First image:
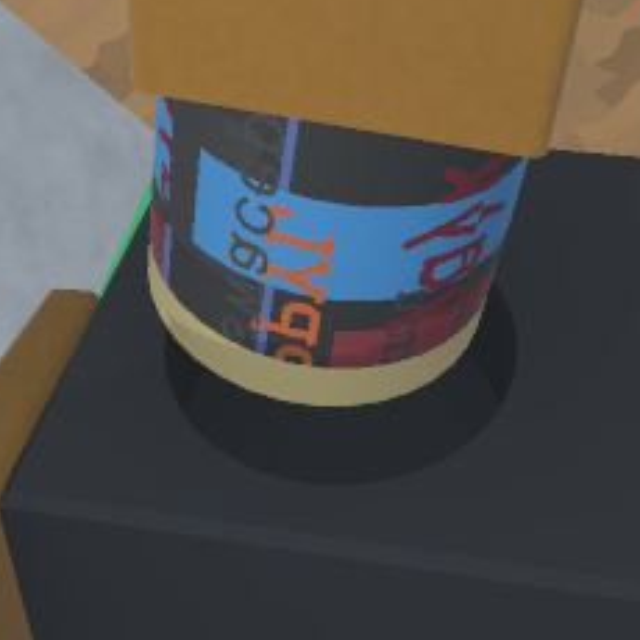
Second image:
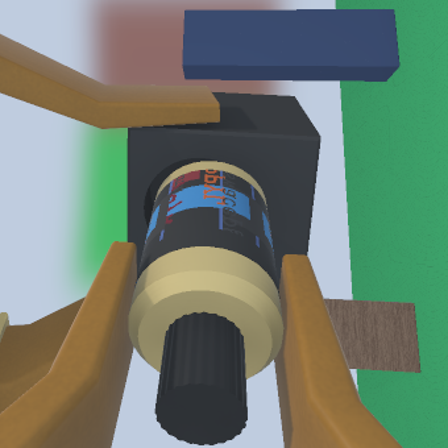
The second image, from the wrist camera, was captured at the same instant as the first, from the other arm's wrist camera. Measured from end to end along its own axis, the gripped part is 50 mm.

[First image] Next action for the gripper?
Swing the gripped part's tail end 9 deg to the left, pivoting on its leading end. Move the gripped part 1.9 mm to the right and 3.0 mm nearer to the camera. Then guide it straight in.

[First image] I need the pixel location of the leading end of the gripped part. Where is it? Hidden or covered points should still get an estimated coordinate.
(314, 285)

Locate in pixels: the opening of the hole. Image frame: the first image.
(341, 331)

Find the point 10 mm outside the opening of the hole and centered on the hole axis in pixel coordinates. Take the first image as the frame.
(339, 228)

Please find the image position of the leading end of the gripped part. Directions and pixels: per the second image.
(210, 205)

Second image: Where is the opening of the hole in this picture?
(199, 210)

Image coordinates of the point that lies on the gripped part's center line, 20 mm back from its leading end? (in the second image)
(207, 264)

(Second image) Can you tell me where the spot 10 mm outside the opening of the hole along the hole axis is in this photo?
(197, 231)

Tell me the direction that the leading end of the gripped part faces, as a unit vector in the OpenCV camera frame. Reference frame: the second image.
[0.08, -0.40, 0.91]

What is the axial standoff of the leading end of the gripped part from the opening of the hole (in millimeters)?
1.8

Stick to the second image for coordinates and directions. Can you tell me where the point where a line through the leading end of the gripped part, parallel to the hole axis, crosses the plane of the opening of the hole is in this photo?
(210, 201)

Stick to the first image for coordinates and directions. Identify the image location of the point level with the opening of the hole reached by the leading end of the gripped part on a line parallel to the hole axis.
(315, 302)
